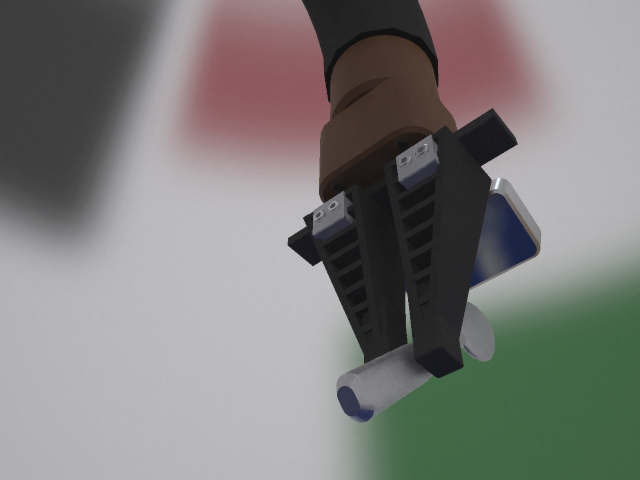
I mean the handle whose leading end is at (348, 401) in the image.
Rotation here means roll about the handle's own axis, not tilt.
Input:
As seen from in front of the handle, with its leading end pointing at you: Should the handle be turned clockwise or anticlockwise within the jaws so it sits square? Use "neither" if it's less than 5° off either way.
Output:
neither
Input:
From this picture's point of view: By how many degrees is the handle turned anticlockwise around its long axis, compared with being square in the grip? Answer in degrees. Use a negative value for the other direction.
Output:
+0.8
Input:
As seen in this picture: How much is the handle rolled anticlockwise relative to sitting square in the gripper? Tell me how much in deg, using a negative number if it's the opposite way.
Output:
+0.8
